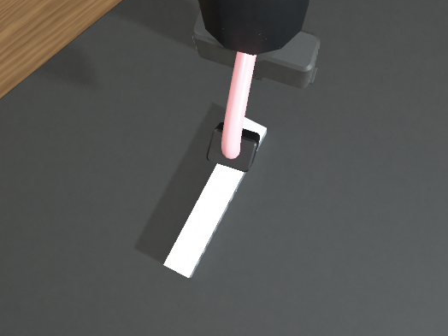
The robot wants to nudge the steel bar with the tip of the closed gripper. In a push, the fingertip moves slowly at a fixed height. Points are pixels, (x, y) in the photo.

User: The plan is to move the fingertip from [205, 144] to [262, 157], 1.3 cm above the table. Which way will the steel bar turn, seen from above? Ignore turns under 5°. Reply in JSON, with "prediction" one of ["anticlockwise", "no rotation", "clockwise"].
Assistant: {"prediction": "clockwise"}
